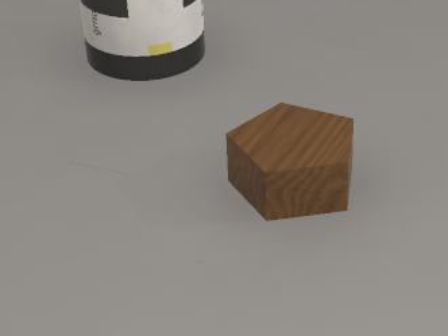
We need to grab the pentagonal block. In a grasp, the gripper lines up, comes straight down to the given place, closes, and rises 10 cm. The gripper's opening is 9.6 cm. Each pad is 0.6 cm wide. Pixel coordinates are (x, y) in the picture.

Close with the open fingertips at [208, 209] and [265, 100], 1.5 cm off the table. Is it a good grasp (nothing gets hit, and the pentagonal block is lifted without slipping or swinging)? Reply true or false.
false
